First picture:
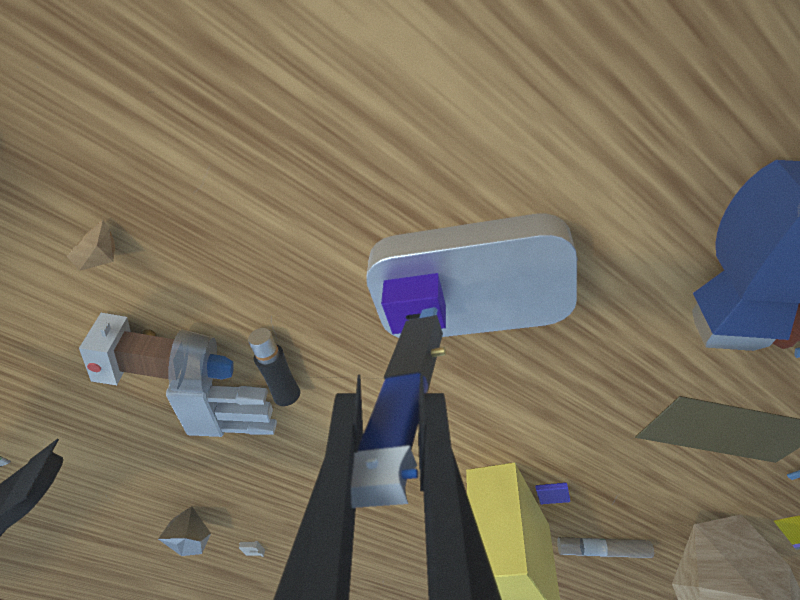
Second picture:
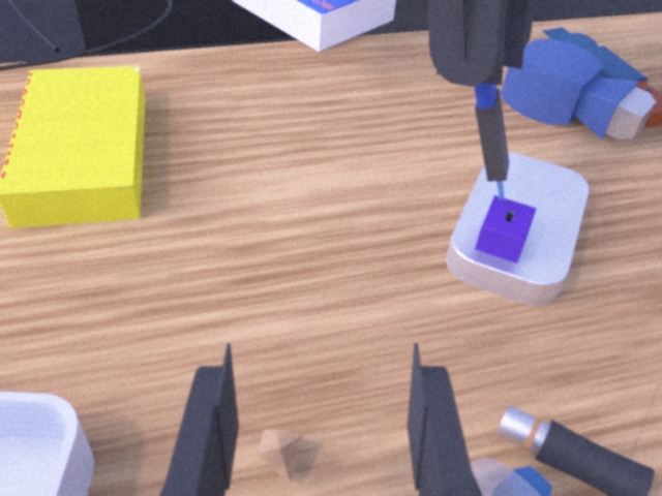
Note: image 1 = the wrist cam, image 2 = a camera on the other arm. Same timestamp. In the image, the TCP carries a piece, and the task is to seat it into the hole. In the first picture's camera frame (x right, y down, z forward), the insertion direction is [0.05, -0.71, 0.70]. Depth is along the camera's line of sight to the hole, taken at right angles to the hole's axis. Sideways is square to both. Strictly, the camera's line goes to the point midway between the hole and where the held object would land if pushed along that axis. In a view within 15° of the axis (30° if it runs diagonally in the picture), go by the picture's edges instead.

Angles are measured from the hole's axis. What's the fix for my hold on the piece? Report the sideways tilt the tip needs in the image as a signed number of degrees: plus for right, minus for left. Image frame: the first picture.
-9°
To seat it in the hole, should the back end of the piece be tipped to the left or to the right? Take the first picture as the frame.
right
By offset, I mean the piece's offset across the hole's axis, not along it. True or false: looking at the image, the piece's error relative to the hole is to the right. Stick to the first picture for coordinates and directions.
True
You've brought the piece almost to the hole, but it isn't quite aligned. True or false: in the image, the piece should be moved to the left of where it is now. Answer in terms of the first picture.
True
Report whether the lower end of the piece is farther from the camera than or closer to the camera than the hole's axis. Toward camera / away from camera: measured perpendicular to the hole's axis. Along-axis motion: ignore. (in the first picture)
closer
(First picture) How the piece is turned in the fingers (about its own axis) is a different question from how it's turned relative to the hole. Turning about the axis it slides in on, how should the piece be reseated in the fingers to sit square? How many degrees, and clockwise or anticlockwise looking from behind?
18 degrees clockwise
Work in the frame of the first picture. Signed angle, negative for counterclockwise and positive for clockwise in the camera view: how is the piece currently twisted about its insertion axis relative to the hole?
-7°
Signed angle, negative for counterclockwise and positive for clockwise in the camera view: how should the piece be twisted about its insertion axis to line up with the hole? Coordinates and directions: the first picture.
7°
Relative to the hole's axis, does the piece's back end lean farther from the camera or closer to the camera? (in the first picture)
closer
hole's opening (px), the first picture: x=414, y=316
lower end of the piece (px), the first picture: x=429, y=311
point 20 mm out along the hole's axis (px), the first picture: x=412, y=362
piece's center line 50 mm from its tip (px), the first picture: x=399, y=404
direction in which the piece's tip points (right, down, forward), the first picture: [0.21, -0.44, 0.87]
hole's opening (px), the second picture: x=509, y=216
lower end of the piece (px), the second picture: x=502, y=195
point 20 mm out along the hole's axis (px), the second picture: x=524, y=173
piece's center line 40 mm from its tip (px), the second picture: x=487, y=102
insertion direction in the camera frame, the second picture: [-0.06, 0.70, 0.71]
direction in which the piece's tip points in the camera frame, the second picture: [0.28, 0.71, 0.64]
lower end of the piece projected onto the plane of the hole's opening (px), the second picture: x=500, y=201
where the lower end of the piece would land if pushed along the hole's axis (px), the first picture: x=429, y=304
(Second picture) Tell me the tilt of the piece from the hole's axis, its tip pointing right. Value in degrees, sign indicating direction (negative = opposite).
20
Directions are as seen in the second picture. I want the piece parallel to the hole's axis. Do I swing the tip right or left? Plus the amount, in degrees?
left, 20°
